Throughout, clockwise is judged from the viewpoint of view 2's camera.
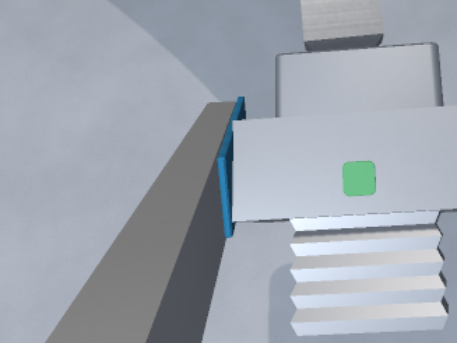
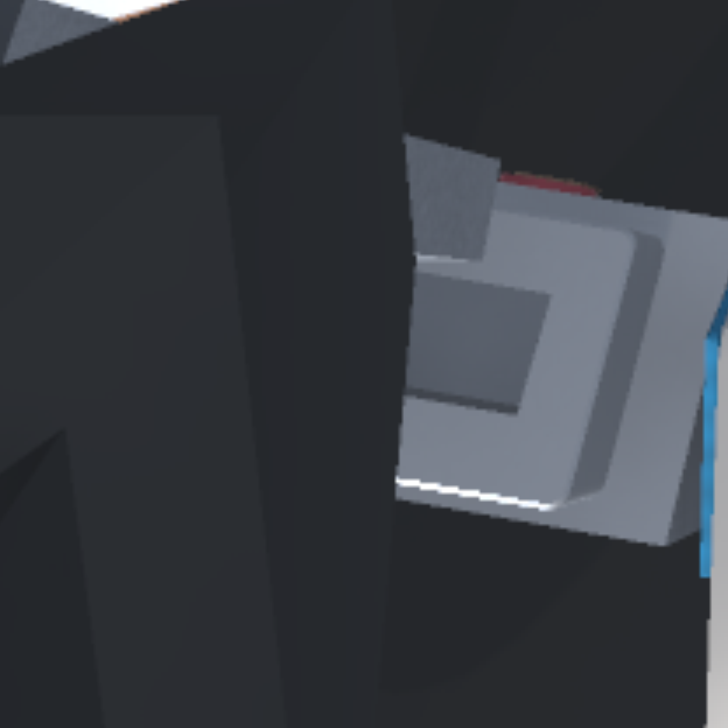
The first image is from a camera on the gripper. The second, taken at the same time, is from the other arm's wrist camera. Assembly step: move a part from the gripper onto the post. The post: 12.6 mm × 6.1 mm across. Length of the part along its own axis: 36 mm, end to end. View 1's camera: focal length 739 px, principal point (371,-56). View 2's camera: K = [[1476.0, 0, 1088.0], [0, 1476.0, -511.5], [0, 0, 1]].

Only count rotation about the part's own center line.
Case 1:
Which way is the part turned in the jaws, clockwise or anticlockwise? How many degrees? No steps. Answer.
clockwise, 6 degrees
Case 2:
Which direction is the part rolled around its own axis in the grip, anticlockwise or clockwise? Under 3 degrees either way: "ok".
clockwise
